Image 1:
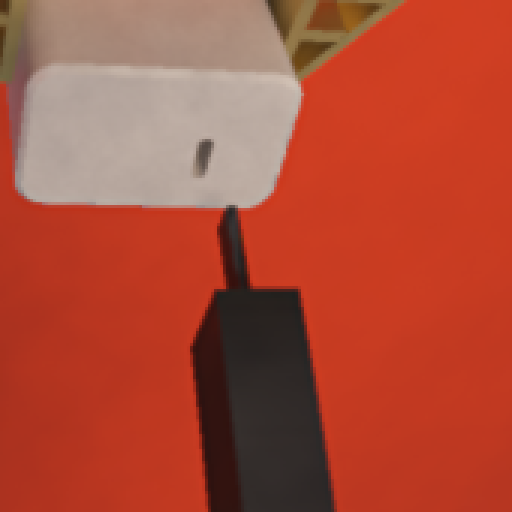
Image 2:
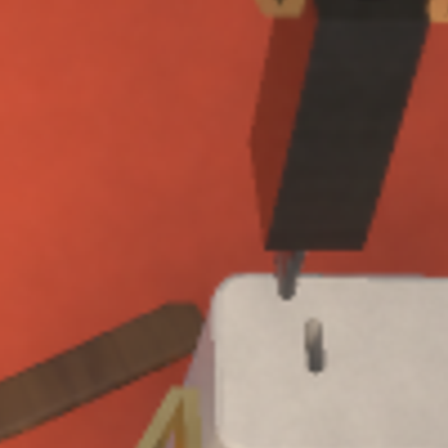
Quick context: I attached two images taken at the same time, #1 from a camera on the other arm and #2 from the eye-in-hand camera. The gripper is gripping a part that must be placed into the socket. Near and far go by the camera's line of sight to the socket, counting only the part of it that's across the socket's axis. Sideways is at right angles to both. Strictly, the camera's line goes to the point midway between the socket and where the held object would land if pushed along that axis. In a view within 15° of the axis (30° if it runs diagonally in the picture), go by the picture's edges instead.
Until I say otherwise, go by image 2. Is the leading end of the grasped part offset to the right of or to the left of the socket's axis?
Left
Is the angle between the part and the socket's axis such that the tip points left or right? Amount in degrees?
Right, 5°
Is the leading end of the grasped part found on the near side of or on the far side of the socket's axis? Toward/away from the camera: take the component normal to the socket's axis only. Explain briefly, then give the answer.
Image 2: tip at (283, 278), socket at (314, 345)
Image 1: tip at (227, 218), socket at (201, 158)
Let g be the gap along the axis, d the offset away from image 2's camera, and s the offset to the right in image 2
s ≈ -5.2 mm
In image 2 it looks 4.3 mm out along the axis: 0.42 g + 0.91 d + 0.03 s = 4.3
In image 1 it looks 6.8 mm out along the axis: 0.68 g + 0.49 d - 0.54 s = 6.8
Solving: g = 3.5 mm, d = 3.3 mm
So: Far side
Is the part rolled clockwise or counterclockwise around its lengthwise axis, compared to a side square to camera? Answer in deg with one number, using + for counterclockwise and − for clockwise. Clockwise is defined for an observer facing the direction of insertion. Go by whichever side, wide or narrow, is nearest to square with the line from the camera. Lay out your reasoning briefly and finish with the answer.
Across its tip, its midline runs from (275, 278) to (291, 278)
Square to the camera, that would run from (276, 276) to (291, 280)
So it's rolled about 18° counterclockwise
So: +18
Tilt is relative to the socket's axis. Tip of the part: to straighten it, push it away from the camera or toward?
Away
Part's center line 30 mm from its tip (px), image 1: (265, 483)
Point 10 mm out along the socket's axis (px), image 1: (219, 225)
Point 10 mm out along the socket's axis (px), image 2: (335, 302)
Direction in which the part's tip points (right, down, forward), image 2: [-0.02, 0.67, 0.74]
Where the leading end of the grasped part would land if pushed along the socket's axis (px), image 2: (277, 293)
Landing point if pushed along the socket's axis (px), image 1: (221, 195)
